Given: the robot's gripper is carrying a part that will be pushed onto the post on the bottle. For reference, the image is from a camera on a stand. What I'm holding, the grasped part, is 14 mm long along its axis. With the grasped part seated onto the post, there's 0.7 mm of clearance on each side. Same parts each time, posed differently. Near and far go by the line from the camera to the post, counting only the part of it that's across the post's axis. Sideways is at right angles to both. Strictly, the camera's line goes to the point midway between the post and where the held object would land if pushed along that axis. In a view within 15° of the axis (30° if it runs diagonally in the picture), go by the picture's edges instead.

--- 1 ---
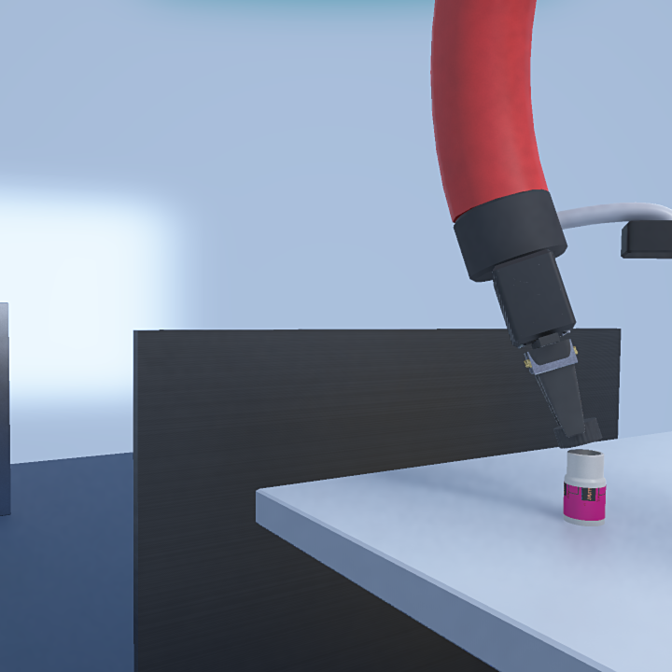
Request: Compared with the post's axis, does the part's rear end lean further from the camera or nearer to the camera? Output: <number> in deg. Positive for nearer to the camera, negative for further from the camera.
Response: -2
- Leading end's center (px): [580, 442]
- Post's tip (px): [585, 452]
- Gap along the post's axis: 0.0059 m

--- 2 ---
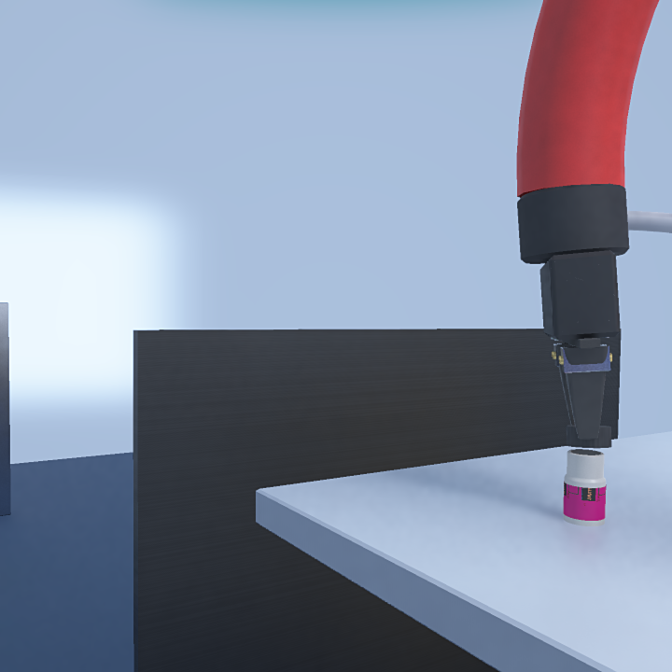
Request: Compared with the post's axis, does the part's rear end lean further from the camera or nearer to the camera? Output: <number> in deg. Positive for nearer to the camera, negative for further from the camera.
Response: -5
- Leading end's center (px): [588, 446]
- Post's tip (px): [585, 452]
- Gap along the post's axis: 0.0035 m

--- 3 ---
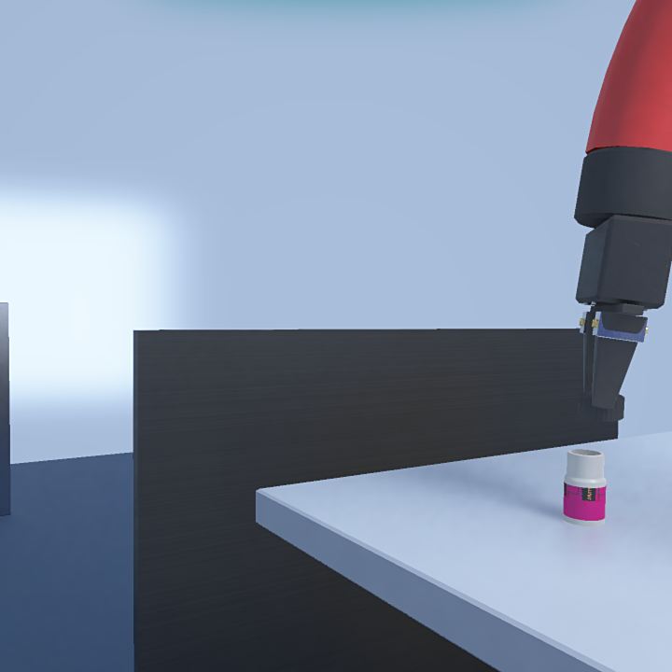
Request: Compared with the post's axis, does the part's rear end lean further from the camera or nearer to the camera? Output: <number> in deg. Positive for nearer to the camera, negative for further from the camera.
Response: 8
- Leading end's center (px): [600, 415]
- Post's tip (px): [585, 452]
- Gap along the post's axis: 0.0262 m

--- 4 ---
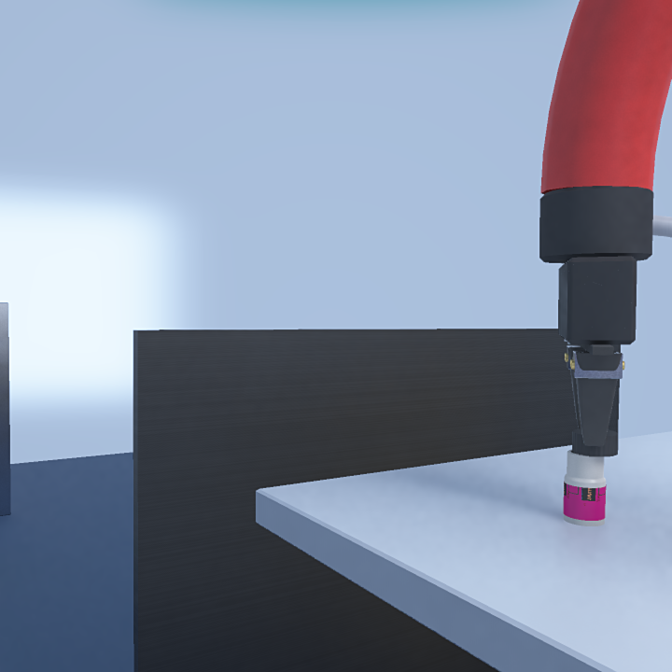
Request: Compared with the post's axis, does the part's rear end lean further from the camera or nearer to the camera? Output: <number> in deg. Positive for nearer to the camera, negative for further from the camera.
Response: 1
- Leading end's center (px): [594, 452]
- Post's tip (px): [585, 452]
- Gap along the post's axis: 0.0005 m

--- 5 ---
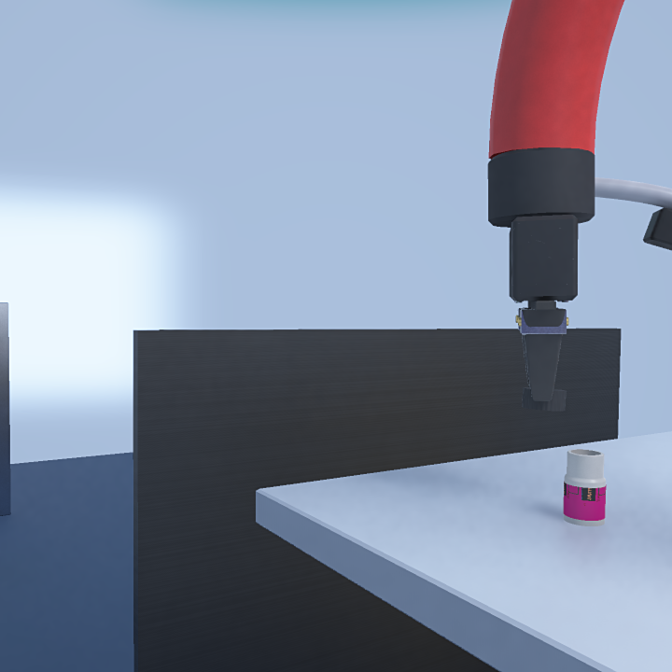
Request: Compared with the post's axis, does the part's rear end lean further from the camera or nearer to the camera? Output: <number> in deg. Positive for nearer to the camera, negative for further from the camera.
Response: -3
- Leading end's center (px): [543, 408]
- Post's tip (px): [585, 452]
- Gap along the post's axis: 0.0292 m

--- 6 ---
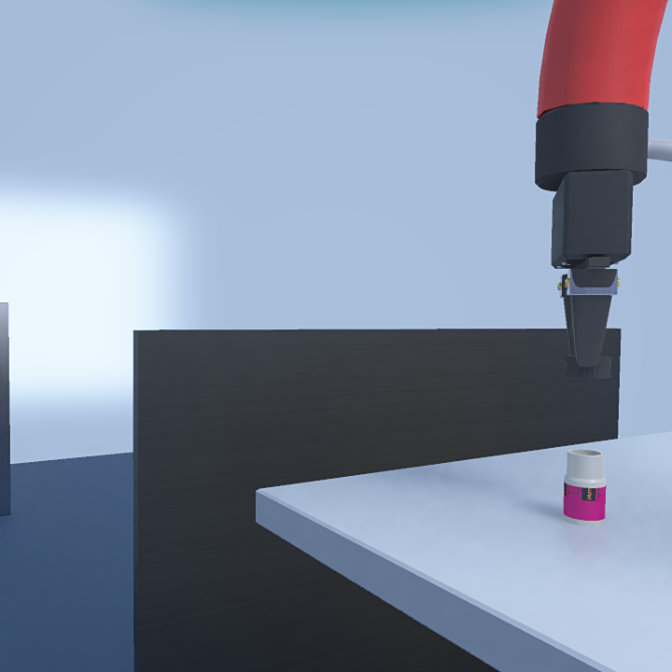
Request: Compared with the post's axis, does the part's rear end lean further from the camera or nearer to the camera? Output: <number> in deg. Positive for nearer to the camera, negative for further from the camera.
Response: 0
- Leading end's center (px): [587, 376]
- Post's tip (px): [585, 452]
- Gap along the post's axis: 0.0549 m

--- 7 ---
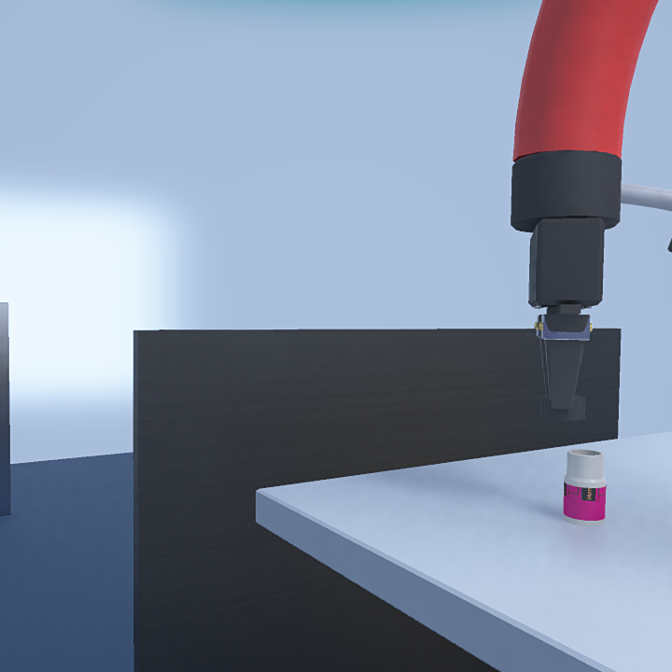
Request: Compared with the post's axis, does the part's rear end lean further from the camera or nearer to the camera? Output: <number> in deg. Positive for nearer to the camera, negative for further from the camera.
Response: 1
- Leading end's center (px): [562, 417]
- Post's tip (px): [585, 452]
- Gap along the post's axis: 0.0247 m

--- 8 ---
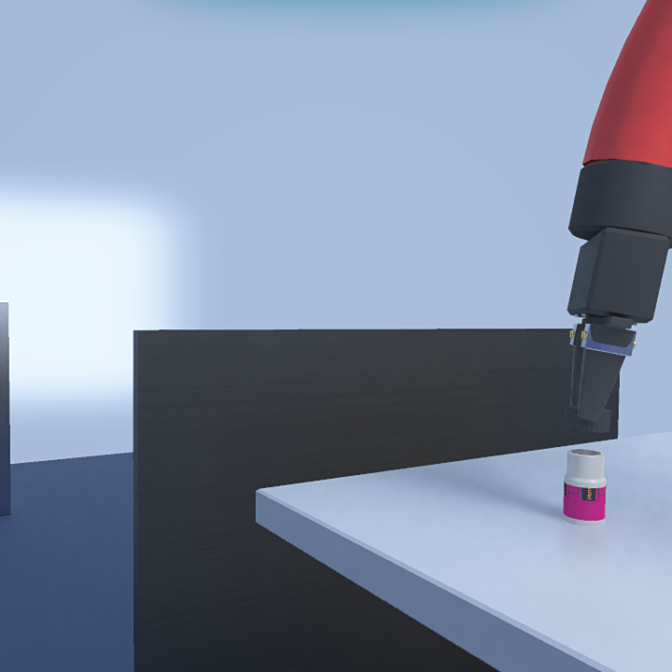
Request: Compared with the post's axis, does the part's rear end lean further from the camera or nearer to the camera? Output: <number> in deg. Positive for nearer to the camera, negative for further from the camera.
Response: -2
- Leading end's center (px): [586, 428]
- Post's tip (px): [585, 452]
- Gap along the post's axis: 0.0171 m
